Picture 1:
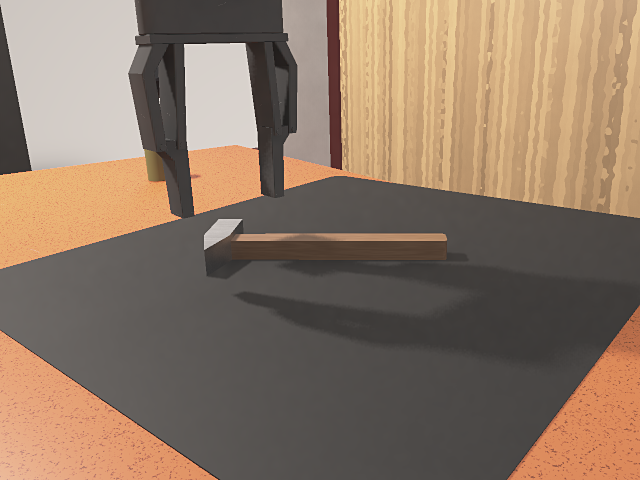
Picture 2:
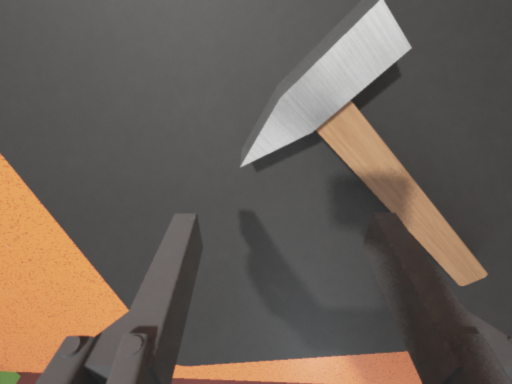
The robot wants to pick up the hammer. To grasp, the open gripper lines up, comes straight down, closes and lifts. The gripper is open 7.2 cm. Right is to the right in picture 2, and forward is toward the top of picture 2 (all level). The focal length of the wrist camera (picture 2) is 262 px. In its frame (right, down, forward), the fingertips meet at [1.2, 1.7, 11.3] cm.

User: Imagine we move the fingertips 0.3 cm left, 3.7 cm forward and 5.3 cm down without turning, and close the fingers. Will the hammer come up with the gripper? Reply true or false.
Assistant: false

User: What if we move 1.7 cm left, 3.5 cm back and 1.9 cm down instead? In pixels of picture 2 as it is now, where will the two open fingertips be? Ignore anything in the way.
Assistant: [183, 253] and [310, 252]

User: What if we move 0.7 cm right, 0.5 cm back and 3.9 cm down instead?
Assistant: [225, 190] and [353, 189]

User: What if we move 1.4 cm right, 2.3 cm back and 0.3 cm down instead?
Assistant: [234, 261] and [382, 261]
